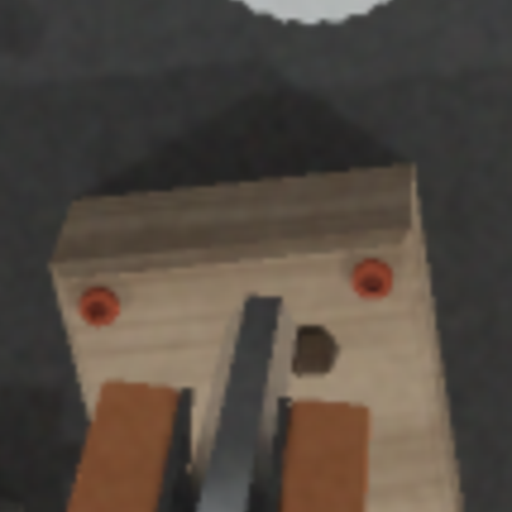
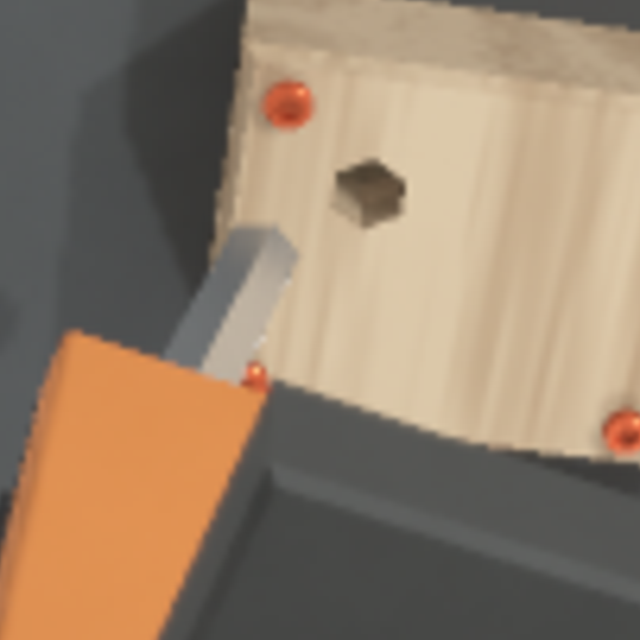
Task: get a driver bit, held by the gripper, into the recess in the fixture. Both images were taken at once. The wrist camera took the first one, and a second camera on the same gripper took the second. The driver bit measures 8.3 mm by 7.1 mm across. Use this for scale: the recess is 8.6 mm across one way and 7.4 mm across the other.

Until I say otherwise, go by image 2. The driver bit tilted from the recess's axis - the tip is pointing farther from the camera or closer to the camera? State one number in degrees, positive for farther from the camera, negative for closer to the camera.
4

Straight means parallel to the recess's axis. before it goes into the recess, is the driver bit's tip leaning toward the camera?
no
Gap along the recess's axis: 9.4 mm
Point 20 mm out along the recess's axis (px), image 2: (369, 295)

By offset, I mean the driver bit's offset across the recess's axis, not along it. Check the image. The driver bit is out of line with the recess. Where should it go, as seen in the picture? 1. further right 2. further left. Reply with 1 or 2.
1

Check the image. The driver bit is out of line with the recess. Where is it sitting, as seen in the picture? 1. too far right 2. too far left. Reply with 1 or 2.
2
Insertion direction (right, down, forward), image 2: [-0.01, -0.40, 0.92]
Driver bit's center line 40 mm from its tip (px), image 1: (234, 466)
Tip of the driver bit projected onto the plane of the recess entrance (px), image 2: (265, 208)
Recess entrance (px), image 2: (368, 194)
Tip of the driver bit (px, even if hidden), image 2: (261, 254)
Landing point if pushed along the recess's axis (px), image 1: (268, 282)
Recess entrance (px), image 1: (308, 351)

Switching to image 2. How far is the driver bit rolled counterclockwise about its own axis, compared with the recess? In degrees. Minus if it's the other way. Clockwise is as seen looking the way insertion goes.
-13
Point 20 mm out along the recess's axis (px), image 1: (298, 444)

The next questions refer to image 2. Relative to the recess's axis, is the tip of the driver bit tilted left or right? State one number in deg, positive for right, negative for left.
11

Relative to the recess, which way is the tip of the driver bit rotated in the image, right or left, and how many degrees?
Right, 11 degrees

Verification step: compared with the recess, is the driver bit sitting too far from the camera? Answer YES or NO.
YES
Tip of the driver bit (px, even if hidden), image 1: (262, 322)

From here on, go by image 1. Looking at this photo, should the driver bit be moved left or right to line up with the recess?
It should be moved right.

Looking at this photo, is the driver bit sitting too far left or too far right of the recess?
It's sitting too far left.
